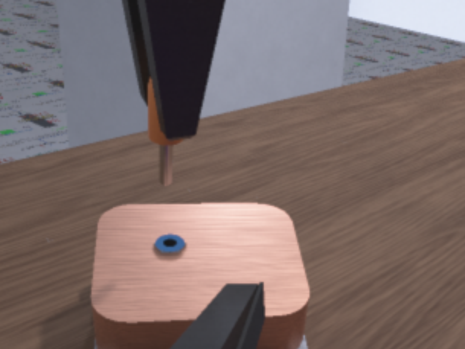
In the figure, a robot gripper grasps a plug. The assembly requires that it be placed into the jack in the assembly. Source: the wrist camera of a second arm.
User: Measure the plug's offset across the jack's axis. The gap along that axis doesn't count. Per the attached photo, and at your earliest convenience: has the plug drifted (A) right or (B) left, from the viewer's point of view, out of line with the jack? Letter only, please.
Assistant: B
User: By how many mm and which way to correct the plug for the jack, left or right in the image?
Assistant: 1.0 mm right
